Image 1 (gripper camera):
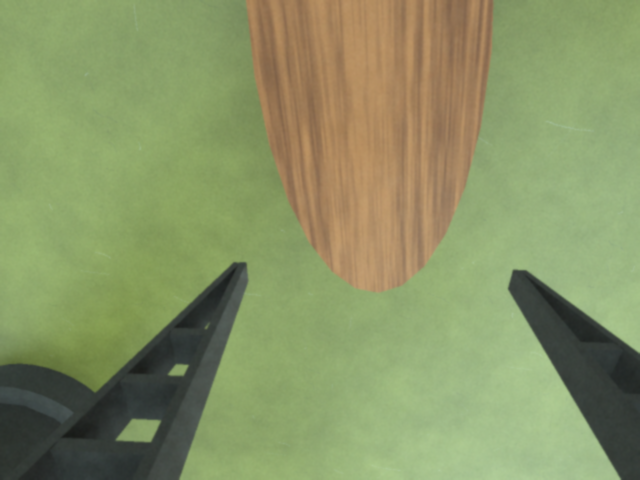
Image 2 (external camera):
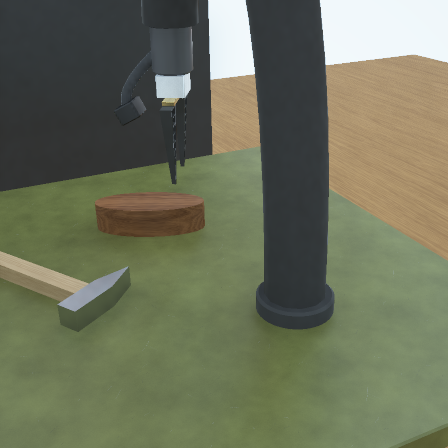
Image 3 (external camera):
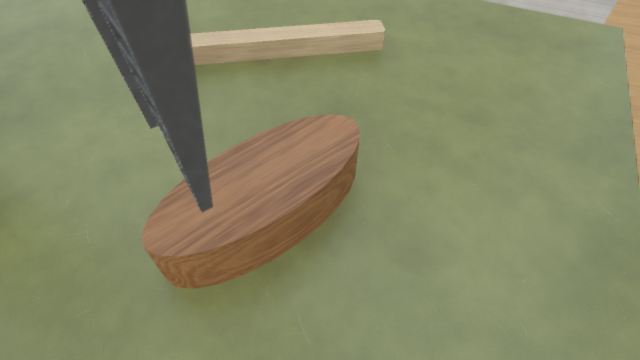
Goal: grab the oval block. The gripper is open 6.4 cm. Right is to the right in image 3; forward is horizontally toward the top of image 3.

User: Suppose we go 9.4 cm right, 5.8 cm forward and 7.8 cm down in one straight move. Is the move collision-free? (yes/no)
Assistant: no
